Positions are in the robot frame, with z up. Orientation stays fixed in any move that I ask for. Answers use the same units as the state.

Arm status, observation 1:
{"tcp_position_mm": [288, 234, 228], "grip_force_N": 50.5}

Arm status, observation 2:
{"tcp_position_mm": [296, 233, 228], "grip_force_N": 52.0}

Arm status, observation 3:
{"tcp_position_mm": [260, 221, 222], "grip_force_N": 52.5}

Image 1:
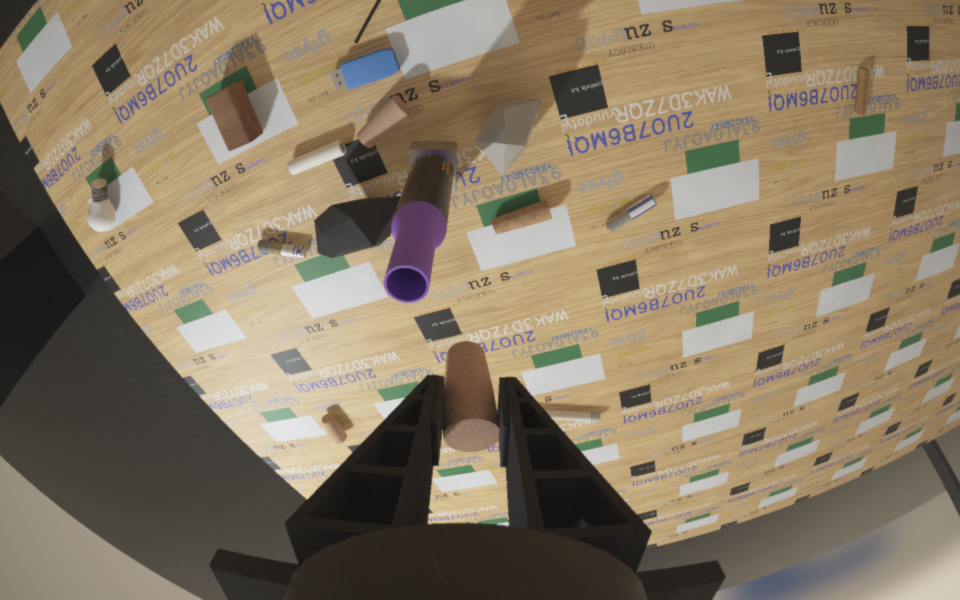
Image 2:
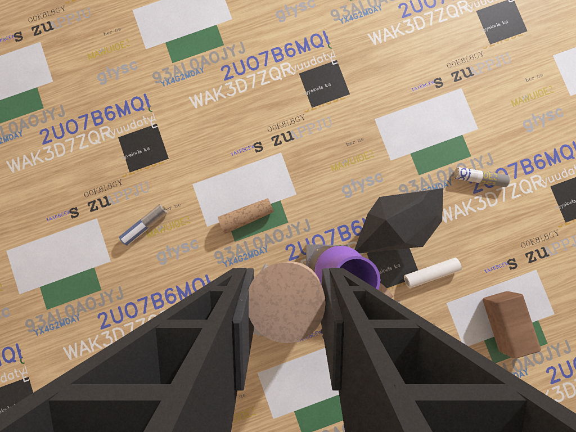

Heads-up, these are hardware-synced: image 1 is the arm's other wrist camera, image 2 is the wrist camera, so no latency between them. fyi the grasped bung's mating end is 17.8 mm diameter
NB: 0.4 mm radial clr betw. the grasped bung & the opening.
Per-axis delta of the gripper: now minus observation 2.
[-36, -12, -6]

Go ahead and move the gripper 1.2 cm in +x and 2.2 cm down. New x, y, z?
[272, 221, 200]
